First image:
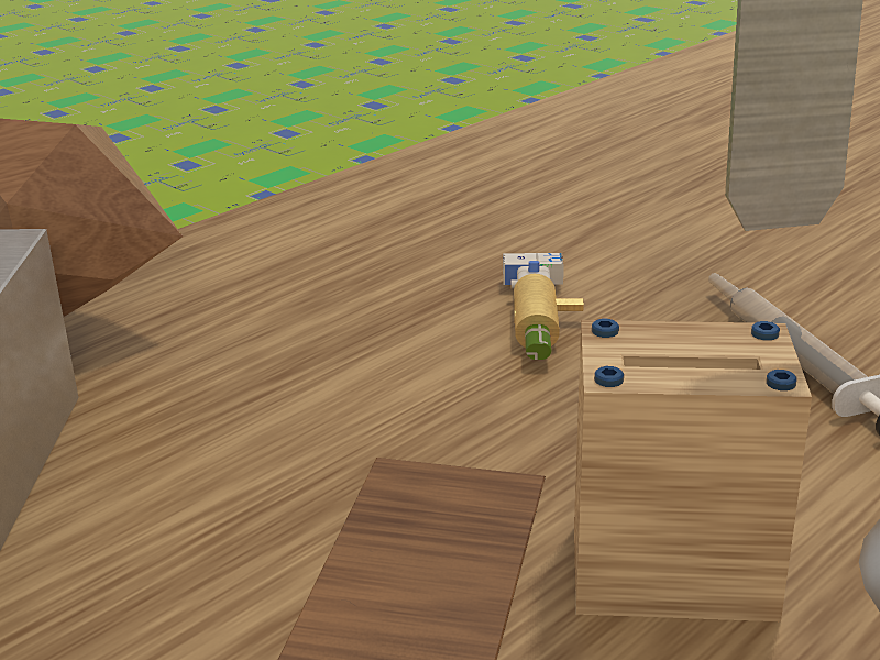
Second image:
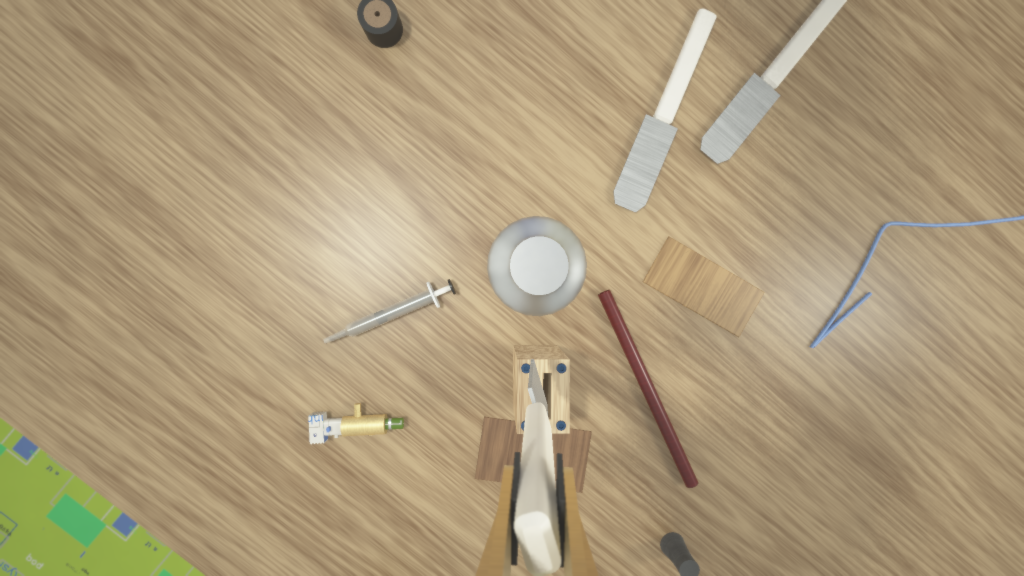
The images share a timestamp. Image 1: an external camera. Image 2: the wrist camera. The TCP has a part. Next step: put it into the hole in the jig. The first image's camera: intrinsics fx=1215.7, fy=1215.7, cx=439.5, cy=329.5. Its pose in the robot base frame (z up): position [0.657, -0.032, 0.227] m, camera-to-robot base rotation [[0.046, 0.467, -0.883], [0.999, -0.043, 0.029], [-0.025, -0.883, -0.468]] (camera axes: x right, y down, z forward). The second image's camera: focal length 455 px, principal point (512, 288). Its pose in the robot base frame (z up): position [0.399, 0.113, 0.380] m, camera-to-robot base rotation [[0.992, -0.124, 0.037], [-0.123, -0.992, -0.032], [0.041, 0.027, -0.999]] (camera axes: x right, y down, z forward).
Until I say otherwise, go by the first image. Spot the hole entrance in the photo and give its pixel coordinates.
(691, 361)
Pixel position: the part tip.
(781, 227)
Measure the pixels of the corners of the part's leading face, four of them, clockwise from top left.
(744, 229), (817, 223), (819, 224), (745, 231)
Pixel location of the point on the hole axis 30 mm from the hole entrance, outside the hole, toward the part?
(701, 237)
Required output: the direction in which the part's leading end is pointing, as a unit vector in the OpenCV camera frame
[0.02, 0.93, 0.38]
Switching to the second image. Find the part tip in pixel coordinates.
(539, 378)
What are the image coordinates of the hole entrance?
(547, 396)
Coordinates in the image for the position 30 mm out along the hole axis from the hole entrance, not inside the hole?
(553, 410)
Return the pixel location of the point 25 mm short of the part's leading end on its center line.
(538, 389)
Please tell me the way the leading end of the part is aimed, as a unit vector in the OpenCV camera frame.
[0.06, -0.04, 1.00]
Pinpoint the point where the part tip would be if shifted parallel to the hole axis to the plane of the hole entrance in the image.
(534, 368)
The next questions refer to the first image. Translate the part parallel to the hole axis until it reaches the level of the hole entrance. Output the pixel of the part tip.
(768, 345)
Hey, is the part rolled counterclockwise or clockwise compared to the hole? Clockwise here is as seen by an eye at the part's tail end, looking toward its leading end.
Counterclockwise
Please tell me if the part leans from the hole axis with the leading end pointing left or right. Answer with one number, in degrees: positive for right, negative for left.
1
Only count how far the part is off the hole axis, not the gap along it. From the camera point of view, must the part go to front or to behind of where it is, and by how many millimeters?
To front, 11.2 mm
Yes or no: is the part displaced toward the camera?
No
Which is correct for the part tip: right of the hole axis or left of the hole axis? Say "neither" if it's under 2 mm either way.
Right
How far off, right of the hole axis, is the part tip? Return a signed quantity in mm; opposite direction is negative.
16.4
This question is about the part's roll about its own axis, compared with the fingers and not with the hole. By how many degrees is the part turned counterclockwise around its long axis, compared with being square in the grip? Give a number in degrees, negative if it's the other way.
17
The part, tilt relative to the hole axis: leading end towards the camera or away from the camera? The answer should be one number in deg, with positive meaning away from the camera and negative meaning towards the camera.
-6
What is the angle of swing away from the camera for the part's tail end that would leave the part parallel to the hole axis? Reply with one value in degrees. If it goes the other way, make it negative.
-6
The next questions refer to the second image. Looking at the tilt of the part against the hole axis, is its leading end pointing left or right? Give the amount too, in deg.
6° right
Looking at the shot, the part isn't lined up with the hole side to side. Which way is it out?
Left
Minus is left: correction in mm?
8.1 mm
